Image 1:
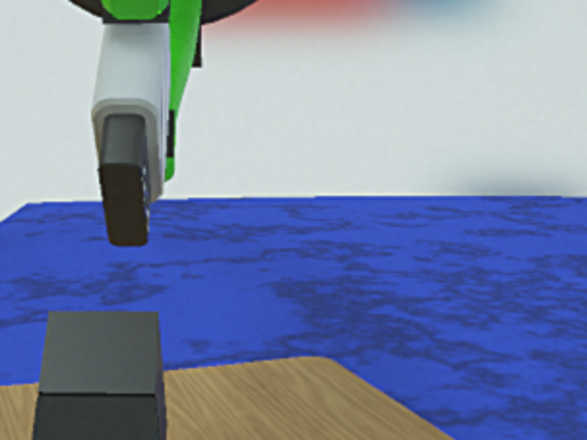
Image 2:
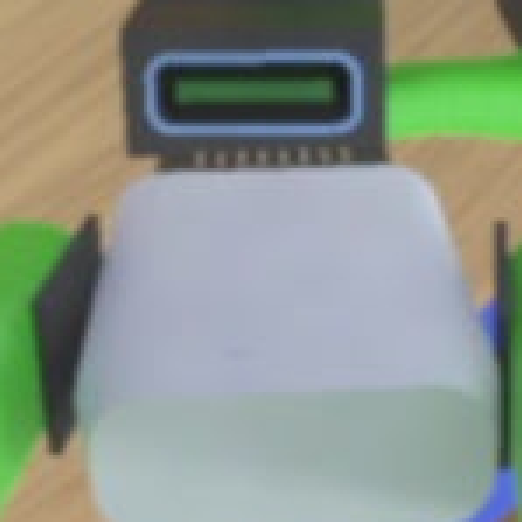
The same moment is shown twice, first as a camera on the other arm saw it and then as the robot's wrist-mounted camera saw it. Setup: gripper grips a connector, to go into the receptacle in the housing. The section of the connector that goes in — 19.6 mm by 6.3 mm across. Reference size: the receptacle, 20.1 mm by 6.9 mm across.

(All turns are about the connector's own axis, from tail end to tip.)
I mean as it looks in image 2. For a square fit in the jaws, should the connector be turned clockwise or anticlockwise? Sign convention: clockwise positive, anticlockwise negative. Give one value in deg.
0

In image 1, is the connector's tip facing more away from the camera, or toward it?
toward

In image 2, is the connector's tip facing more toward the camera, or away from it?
away
